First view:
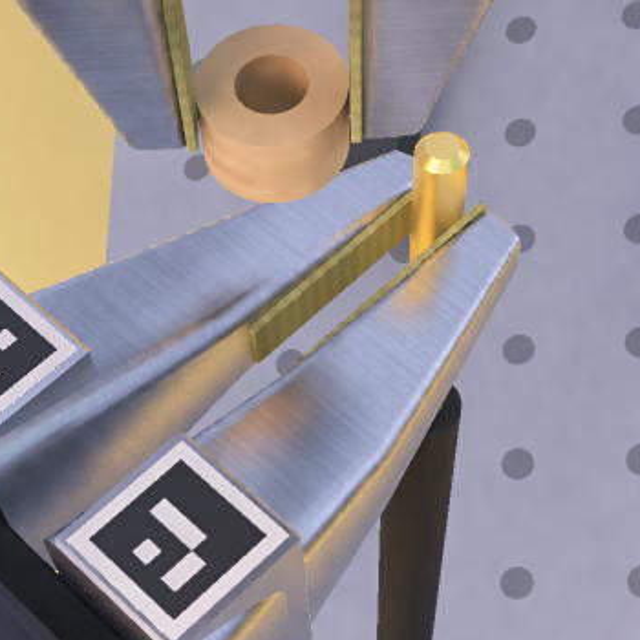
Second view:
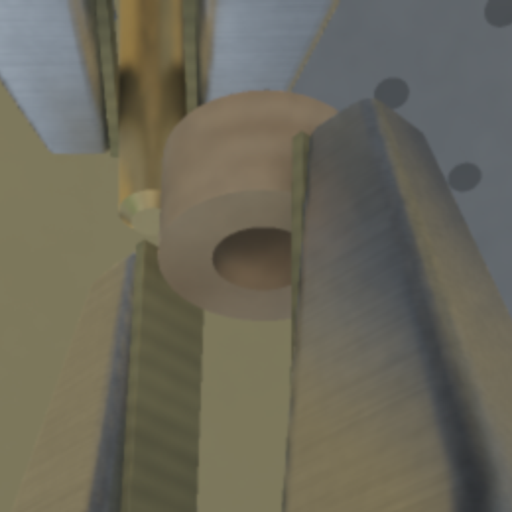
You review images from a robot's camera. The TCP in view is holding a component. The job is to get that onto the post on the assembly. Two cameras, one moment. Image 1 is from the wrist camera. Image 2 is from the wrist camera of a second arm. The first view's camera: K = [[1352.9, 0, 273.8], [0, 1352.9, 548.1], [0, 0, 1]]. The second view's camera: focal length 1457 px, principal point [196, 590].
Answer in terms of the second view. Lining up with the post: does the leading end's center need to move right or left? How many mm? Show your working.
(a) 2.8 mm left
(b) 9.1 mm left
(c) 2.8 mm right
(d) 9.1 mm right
Leading end at [264, 161], post at [153, 222]
Gap along the axis ≈ 6.7 mm
Pushed straight on, it lands at [261, 90]
Its miss has a component of 110.4 px right
Scale that way ≈ 12.15 px/mm
Offset = 110.4 / 12.15 = 9.1 mm
Answer: b

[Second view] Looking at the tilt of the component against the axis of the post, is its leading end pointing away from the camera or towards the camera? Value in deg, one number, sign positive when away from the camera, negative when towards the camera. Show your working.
Leading end at [264, 161]
10 mm back along its center line: [262, 269]
If it were straight, that would be at [269, 273]
The difference has a component of 3.5 px towards the camera
At about 7.93 px/mm, that's 3.5 / 7.93 = 0.4 mm
Its back end leans asin(0.4 / 10) = 2° that way, so its leading end points away from the camera
Answer: 2

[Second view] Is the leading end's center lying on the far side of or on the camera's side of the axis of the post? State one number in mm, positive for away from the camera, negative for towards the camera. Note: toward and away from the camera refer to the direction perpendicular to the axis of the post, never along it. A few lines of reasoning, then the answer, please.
The second view: leading end at [264, 161], post at [153, 222]
The first view: leading end at [276, 144], post at [442, 145]
Let g be the gap along the axis, d the offset away from the second view's camera, and s the offset to the right in the second view
s ≈ 9.1 mm
In the second view it looks -4.5 mm out along the axis: 0.81 g + 0.59 d - 0.03 s = -4.5
In the first view it looks -17.3 mm across the axis (right is positive): 0.63 d - 0.78 s = -17.3
Solving: g = 6.6 mm, d = -16.2 mm
Answer: -16.2

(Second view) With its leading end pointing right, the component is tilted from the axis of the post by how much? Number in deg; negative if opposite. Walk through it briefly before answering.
Leading end at [264, 161]
10 mm back along its center line: [262, 269]
If it were straight, that would be at [269, 273]
The difference has a component of 6.4 px left
At about 13.77 px/mm, that's 6.4 / 13.77 = 0.5 mm
Its back end leans asin(0.5 / 10) = 3° that way, so its leading end points right
Answer: 3

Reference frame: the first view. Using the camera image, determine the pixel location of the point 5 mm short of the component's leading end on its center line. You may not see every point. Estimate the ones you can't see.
[273, 112]

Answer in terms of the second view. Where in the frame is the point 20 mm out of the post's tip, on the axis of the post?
[154, 424]

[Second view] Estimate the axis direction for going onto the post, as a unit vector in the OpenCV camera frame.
[-0.02, -0.93, 0.37]

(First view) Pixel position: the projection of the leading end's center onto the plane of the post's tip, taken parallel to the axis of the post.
[279, 187]
